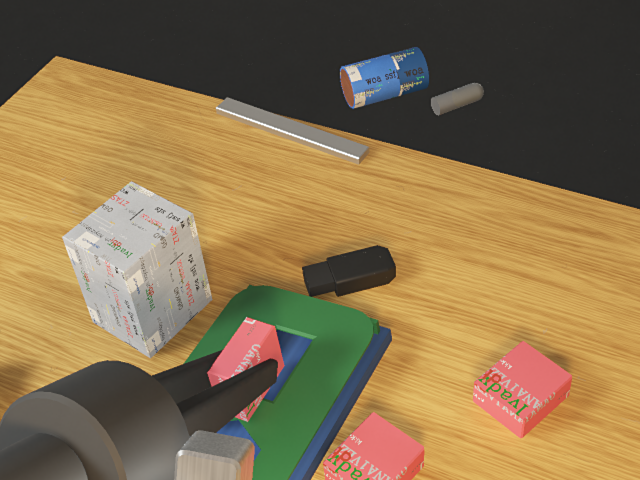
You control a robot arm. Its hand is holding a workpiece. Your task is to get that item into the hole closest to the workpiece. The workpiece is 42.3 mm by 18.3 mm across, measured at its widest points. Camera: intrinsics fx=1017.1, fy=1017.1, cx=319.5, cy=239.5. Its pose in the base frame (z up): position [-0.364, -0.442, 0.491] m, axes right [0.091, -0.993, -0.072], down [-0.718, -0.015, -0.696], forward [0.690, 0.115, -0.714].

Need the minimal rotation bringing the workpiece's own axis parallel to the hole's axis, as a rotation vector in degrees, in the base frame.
[-2, 1, 0]

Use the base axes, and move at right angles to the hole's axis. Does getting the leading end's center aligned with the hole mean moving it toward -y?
Yes

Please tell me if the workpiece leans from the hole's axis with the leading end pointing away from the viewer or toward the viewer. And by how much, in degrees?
Away, 2°

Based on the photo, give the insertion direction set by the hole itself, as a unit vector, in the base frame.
[-0.04, -0.10, -0.99]

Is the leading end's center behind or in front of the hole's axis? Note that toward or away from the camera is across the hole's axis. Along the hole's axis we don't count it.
In front

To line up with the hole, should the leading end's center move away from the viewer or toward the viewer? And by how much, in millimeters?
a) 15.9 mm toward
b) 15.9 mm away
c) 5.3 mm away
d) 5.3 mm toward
b
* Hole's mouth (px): (274, 362)
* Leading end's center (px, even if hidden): (252, 389)
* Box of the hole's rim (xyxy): [235, 327, 312, 400]
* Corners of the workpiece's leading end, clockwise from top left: (258, 359), (282, 367), (247, 421), (222, 411)
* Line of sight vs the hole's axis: 42°
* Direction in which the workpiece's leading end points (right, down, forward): [0.13, 0.71, 0.69]
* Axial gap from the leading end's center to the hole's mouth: 2.1 mm
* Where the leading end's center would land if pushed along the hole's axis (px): (253, 391)
